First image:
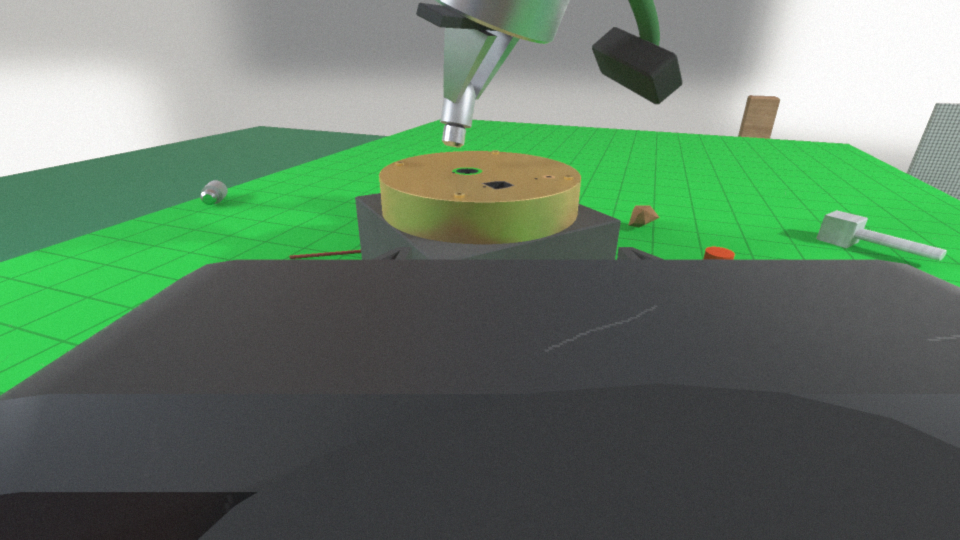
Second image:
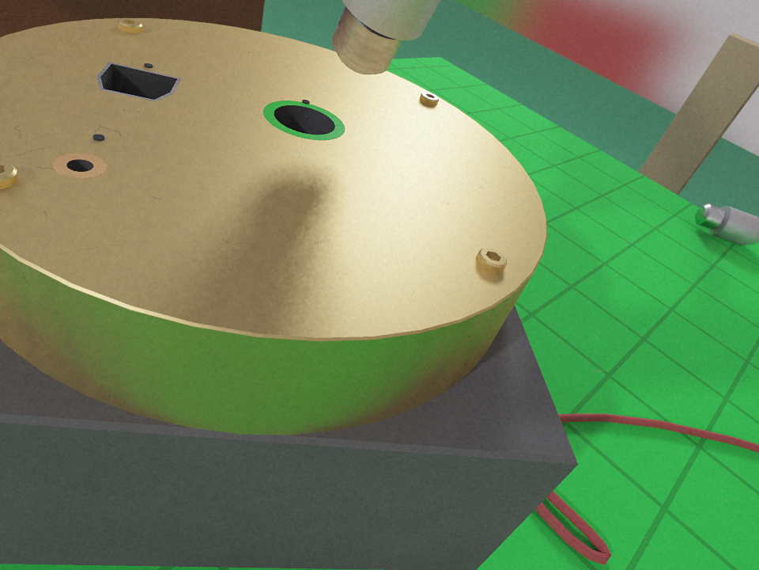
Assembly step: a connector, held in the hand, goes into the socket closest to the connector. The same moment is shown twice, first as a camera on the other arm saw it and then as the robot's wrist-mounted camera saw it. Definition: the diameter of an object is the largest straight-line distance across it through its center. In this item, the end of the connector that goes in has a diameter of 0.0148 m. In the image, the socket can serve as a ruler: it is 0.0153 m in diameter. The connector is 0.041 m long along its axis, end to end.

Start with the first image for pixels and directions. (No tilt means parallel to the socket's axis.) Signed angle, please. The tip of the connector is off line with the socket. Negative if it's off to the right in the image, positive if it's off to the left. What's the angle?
9°
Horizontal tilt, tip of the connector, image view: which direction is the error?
Left
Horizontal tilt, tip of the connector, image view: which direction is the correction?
Right
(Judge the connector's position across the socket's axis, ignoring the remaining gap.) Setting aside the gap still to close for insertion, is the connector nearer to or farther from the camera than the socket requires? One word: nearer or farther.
farther
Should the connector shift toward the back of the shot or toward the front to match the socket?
Toward the front
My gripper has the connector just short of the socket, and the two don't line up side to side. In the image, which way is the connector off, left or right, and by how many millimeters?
Left, 9.8 mm
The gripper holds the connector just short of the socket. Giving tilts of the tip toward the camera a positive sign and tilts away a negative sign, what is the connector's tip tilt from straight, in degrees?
+16°
